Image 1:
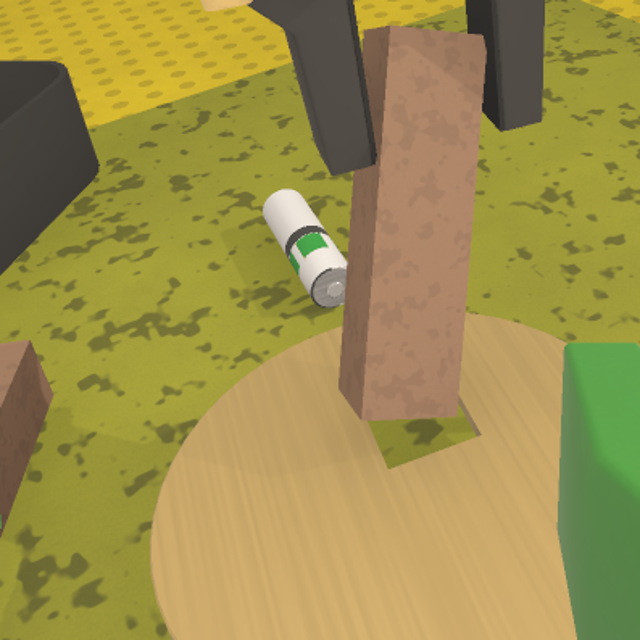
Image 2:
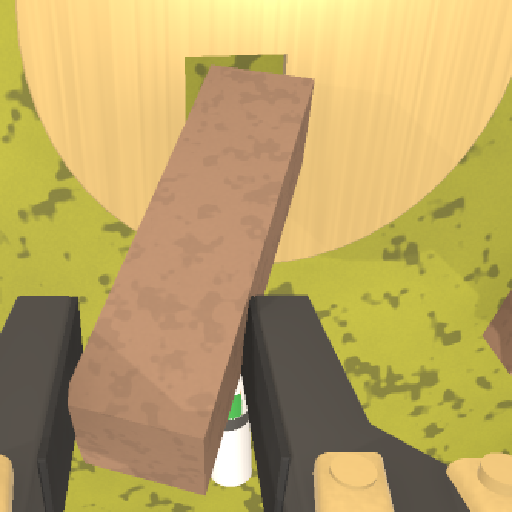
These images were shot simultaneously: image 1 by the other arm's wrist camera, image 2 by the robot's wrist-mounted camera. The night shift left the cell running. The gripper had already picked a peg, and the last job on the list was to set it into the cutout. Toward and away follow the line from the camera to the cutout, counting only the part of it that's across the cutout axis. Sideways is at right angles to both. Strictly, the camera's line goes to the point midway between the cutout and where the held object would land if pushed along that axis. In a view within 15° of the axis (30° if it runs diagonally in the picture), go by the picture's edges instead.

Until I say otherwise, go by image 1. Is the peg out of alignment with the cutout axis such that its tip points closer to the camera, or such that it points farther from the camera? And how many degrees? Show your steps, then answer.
If it were straight, the peg would be seen about 45° from end-on
It's seen about 71° from end-on
Its back end leans 71 - 45 = 26° farther from the camera, so its tip points closer to the camera
Final answer: Closer, 26°
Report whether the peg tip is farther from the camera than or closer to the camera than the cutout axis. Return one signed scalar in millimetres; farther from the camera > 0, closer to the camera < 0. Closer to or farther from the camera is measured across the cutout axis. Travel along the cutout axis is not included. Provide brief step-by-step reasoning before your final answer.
Image 1: tip at (395, 402), cutout at (418, 418)
Image 2: tip at (259, 116), cutout at (234, 108)
Let g be the gap along the axis, d the offset away from image 1's camera, and s the offset to the right in image 1
s ≈ -4.2 mm
In image 1 it looks 3.9 mm out along the axis: 0.7 g + 0.72 d + 0.01 s = 3.9
In image 2 it looks 4.1 mm across the axis (right is positive): -0.54 d - 0.84 s = 4.1
Solving: g = 6.7 mm, d = -1.1 mm
Final answer: -1.1
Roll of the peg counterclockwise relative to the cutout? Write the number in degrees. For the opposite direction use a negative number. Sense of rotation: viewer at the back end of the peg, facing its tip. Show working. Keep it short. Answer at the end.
Across its tip, its midline runs from (349, 404) to (440, 400)
Matched to the cutout, that would run from (349, 404) to (440, 399)
So it's rolled about 1° clockwise
Final answer: -1
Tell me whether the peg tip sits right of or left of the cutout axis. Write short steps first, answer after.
Tip at (395, 402), cutout at (418, 418)
Gap along the axis ≈ 6.8 mm
Pushed straight in, it lands at (399, 425)
Its miss has a component of 20.1 px left
Scale that way ≈ 4.76 px/mm
Offset = 20.1 / 4.76 = 4.2 mm
Final answer: Left
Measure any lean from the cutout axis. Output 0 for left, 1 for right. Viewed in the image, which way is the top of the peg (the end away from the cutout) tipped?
1
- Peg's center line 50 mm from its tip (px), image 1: (414, 161)
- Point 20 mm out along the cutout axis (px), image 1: (408, 347)
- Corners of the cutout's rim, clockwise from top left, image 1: (359, 402), (446, 372), (481, 435), (388, 469)
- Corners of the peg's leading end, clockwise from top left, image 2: (211, 64), (314, 78), (302, 162), (211, 148)
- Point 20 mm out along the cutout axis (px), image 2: (244, 138)
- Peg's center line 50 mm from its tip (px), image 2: (188, 311)
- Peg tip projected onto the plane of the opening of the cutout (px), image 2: (255, 106)
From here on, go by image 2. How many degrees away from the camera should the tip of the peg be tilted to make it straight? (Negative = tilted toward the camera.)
14°
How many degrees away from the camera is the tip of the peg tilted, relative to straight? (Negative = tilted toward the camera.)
-14°
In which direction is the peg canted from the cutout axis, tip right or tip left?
Right
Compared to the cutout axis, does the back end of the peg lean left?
Yes
